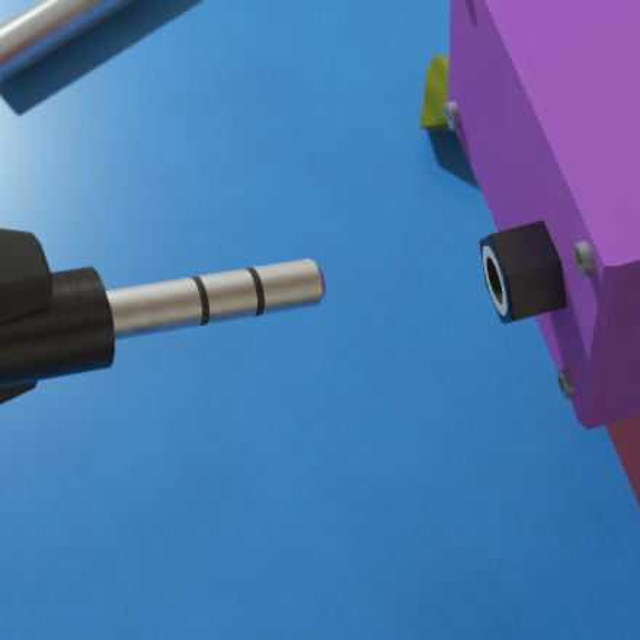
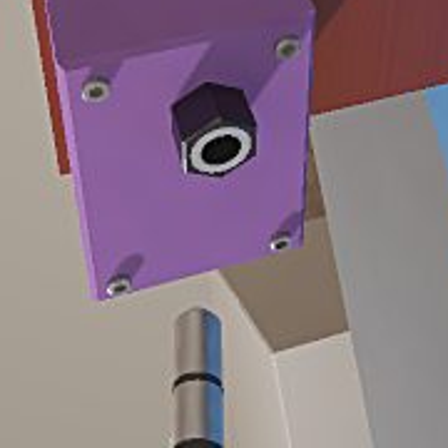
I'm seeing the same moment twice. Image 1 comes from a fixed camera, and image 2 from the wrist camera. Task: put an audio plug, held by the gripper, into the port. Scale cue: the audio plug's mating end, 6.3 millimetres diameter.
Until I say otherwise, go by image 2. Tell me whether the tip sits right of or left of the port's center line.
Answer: left
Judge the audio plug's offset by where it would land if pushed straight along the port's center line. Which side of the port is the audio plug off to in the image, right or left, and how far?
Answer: Left, 10.6 mm
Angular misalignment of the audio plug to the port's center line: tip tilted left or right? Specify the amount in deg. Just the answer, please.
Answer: right, 14 degrees
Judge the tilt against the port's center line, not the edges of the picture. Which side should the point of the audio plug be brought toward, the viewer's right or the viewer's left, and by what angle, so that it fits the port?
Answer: The viewer's left, 14°
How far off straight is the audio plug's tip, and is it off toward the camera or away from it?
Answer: 6°, away from the camera
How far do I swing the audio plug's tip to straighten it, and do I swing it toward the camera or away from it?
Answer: 6°, toward the camera
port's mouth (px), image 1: [494, 280]
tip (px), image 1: [319, 281]
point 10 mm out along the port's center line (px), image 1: [427, 299]
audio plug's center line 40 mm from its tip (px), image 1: [20, 330]
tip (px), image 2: [197, 317]
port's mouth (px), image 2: [221, 150]
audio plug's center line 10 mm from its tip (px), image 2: [197, 395]
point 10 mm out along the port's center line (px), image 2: [239, 201]
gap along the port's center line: 25.0 mm
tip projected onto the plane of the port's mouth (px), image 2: [157, 168]
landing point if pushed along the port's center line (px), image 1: [496, 233]
